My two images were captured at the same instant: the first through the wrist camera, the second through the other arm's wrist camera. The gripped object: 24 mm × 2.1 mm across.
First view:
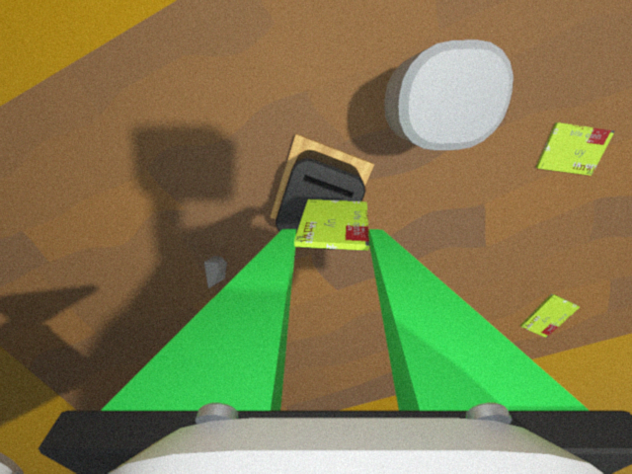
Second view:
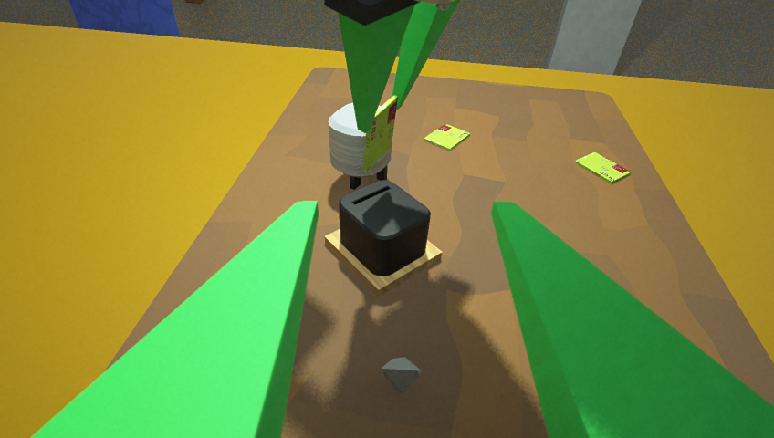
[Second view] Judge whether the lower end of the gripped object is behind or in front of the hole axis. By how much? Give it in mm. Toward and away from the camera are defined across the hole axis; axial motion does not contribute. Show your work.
The second view: leading end at (377, 159), hole at (371, 194)
The first view: leading end at (337, 202), hole at (328, 186)
Let g be the gap along the axis, d the offset away from the second view's camera, and s the offset to the right in the second view
s ≈ 2.6 mm
In the second view it looks 18.3 mm out along the axis: 0.79 g + 0.61 d = 18.3
In the first view it looks 3.2 mm across the axis (right is positive): 0.89 d + 0.46 s = 3.2
Solving: g = 21.4 mm, d = 2.3 mm
=> Behind, 2.3 mm
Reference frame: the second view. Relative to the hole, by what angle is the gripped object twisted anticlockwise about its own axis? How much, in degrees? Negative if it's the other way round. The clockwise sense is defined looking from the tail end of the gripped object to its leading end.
20
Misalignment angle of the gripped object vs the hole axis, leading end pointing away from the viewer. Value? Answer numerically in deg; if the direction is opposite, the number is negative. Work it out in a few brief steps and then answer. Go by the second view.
If it were straight, the gripped object would be seen about 57° from end-on
It's seen about 49° from end-on
Its tail end leans 57 - 49 = 8° toward the viewer, so its leading end points away from the viewer
=> 8
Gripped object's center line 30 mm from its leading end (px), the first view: (331, 242)
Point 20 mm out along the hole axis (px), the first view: (329, 199)
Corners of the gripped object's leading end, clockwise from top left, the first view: (308, 199), (366, 201), (366, 206), (308, 204)
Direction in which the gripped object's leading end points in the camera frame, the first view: [0.11, -0.54, 0.83]
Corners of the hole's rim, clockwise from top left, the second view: (352, 202), (387, 186), (390, 188), (354, 204)
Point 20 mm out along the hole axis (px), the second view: (372, 164)
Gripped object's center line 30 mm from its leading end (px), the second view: (382, 110)
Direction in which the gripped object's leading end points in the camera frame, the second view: [-0.10, 0.65, 0.75]
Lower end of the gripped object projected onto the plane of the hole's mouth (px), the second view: (376, 192)
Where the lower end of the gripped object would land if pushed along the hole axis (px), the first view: (335, 188)
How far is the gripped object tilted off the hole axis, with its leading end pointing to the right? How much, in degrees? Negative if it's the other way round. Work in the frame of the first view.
6
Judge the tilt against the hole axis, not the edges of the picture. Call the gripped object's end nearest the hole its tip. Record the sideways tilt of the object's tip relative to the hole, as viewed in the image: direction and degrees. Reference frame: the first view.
Right, 6°
